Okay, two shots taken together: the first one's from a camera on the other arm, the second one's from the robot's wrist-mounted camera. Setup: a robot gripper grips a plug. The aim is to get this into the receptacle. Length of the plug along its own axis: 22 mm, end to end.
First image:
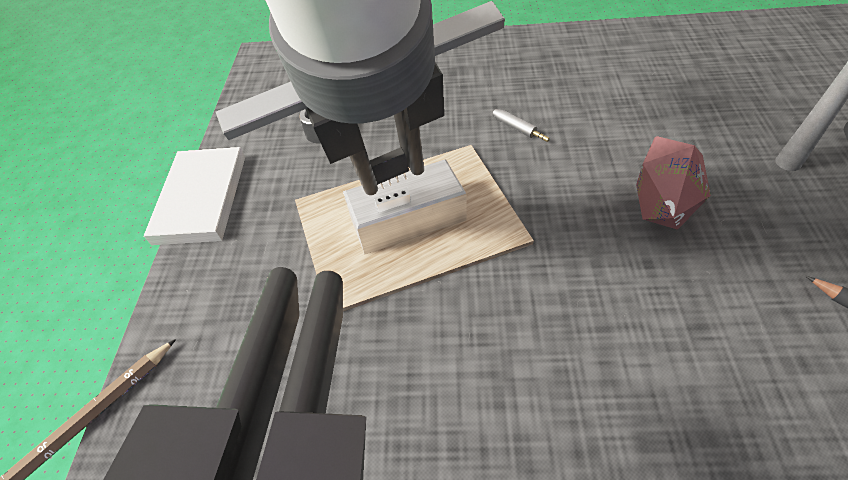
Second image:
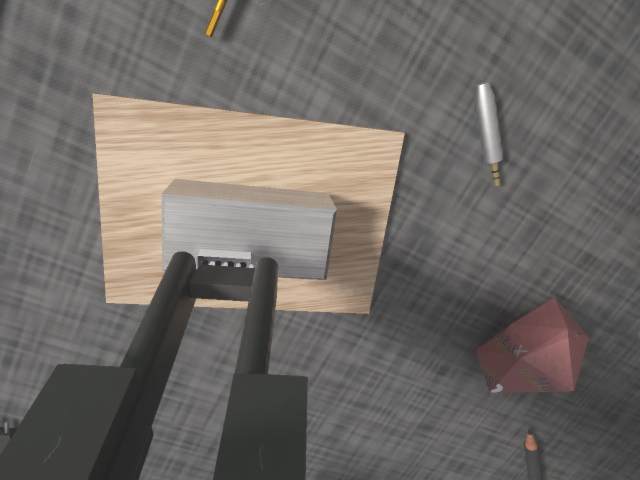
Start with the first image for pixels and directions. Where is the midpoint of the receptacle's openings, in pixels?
(391, 196)
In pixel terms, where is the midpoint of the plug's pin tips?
(394, 183)
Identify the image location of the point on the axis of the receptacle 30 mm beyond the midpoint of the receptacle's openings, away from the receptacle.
(385, 159)
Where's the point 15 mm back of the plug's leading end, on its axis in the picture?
(388, 166)
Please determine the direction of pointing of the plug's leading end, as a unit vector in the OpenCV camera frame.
[0.16, 0.55, 0.82]
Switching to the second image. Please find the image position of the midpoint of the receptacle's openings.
(224, 264)
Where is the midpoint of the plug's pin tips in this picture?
(232, 265)
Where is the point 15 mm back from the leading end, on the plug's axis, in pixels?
(224, 282)
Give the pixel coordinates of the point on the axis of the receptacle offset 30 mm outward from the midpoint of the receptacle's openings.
(216, 301)
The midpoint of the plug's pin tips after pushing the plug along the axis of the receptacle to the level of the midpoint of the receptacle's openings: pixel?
(233, 258)
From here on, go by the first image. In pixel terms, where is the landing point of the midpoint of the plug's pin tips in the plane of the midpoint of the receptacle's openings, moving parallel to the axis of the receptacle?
(395, 190)
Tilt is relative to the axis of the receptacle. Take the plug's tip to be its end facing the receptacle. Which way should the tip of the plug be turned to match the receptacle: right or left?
Left
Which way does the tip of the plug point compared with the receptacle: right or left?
Right
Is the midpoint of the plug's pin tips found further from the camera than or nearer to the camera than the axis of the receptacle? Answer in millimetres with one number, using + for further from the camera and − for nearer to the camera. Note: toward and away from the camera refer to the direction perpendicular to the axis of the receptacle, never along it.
4
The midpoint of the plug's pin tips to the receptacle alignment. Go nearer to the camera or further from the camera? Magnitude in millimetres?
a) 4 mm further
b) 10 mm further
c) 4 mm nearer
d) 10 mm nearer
c
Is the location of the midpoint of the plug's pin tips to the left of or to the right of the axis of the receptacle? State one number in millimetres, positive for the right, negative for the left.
3
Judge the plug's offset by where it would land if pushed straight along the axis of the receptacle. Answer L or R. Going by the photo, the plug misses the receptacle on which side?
R
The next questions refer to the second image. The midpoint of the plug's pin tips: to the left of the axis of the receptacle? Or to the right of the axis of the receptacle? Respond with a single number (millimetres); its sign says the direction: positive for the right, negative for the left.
3
